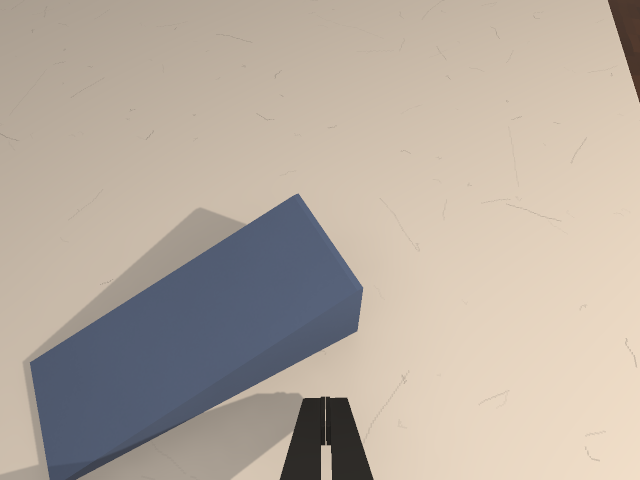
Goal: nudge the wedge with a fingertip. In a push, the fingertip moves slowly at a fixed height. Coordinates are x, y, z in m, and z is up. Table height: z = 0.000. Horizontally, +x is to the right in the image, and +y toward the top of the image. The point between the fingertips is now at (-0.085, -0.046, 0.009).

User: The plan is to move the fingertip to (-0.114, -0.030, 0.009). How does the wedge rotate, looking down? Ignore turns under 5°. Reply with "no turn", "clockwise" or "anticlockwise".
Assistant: clockwise

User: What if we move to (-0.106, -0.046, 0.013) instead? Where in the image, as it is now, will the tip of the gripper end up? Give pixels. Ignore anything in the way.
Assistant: (251, 401)

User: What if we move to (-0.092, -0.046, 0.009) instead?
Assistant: (301, 405)
